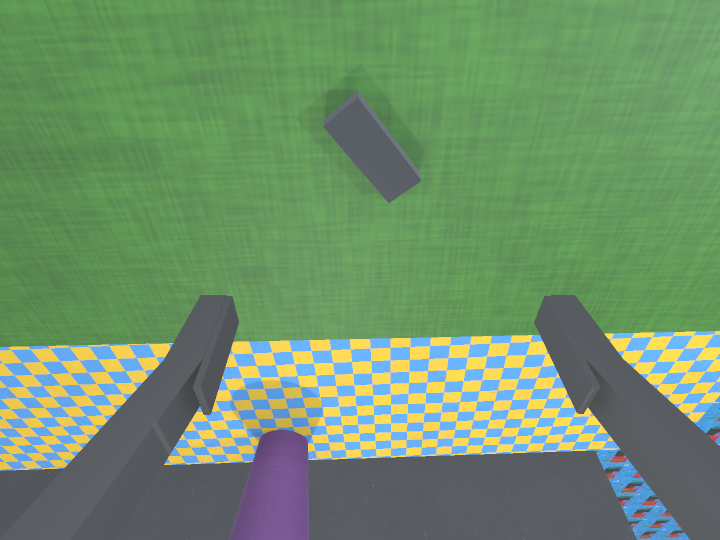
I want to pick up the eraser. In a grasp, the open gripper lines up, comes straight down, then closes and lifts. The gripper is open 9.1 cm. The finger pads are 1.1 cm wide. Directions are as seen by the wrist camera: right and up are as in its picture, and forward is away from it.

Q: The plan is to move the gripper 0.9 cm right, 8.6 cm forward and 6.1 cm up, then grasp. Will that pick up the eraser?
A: No

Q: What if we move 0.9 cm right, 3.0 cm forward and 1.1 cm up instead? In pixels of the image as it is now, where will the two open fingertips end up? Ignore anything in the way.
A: (283, 270) and (526, 271)

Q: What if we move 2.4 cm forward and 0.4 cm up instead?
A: (256, 292) and (508, 292)

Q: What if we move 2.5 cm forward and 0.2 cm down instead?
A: (257, 306) and (508, 306)

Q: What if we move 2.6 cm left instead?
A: (149, 308) and (452, 309)

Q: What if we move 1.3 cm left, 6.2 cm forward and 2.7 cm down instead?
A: (248, 354) and (449, 354)

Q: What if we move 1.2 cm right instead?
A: (276, 307) and (578, 308)

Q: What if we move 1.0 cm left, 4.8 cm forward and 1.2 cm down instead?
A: (248, 325) and (465, 325)

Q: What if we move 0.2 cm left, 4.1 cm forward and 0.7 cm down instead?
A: (262, 317) and (488, 317)
